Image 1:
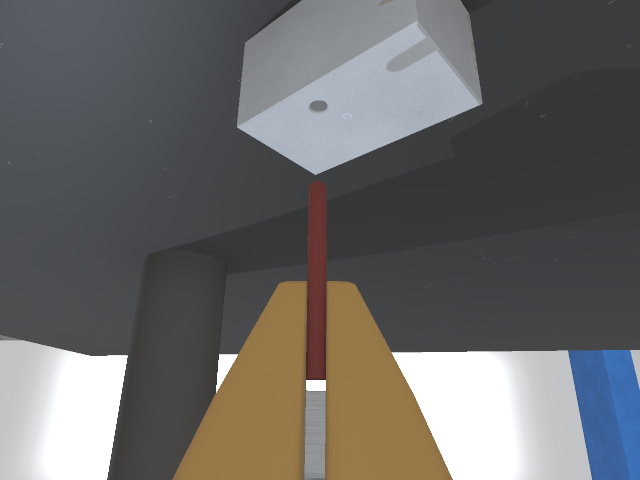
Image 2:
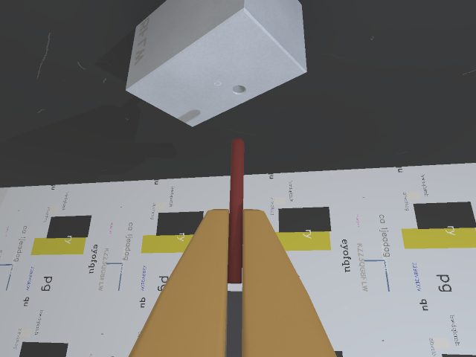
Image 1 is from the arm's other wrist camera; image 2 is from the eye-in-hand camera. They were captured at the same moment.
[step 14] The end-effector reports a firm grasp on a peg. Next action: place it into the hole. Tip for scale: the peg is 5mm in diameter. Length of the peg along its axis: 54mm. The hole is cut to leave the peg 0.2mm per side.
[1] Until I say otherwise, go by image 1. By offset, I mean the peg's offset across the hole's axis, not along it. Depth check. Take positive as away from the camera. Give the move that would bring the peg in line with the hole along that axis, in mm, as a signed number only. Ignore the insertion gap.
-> -2
